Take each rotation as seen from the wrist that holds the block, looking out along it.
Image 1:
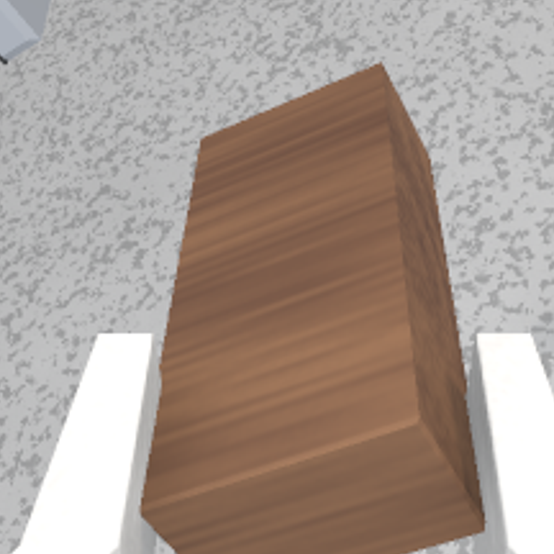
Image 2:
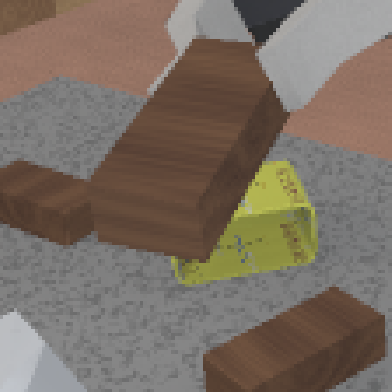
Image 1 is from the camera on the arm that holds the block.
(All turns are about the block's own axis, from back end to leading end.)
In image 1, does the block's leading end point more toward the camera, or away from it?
away

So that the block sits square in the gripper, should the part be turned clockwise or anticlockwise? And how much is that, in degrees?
clockwise, 26°

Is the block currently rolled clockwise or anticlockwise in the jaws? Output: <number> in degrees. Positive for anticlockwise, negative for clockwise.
26
